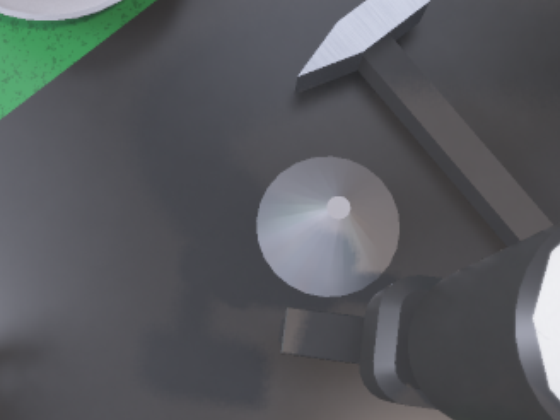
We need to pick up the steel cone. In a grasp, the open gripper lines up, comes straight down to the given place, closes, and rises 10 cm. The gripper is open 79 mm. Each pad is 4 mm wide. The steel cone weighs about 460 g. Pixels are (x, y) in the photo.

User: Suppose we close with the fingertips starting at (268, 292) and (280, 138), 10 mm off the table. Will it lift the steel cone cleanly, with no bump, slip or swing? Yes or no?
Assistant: No
